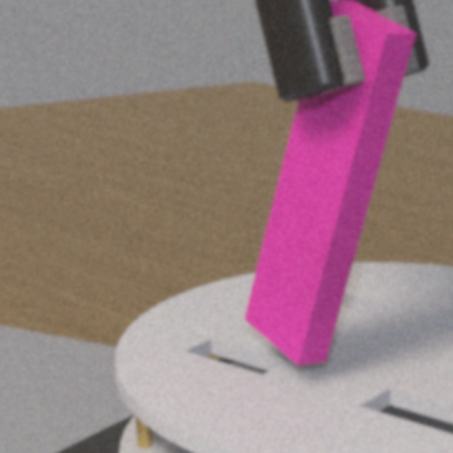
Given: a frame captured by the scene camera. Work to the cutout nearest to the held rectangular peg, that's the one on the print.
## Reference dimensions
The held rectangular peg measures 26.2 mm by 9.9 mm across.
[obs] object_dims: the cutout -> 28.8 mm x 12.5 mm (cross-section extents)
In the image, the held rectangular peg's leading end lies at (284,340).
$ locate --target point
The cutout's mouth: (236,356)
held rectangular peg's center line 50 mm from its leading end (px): (325,183)
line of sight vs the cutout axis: 67 deg
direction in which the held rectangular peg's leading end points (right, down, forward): [-0.15, 0.92, 0.37]
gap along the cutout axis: 9.5 mm
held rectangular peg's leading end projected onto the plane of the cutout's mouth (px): (284,370)

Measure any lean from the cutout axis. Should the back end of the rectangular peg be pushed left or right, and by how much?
Left, 14°

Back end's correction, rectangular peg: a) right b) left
b

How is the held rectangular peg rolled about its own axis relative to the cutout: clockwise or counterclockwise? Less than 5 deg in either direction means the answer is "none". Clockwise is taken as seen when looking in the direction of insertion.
clockwise

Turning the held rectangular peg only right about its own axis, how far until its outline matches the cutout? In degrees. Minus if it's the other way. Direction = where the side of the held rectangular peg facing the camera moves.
+16

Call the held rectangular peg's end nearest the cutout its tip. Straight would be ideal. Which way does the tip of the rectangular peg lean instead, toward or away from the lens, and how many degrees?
Away from the lens, 5°

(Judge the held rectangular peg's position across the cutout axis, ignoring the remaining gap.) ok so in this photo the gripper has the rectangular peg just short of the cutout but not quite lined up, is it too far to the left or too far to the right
too far to the right

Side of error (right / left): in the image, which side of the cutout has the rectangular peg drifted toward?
Right

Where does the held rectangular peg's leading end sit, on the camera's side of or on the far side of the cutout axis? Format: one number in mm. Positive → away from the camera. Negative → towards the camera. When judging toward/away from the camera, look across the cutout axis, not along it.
-11.0

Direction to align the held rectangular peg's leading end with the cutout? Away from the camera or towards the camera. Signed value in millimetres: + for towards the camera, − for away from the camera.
-11.0
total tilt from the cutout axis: 15 deg
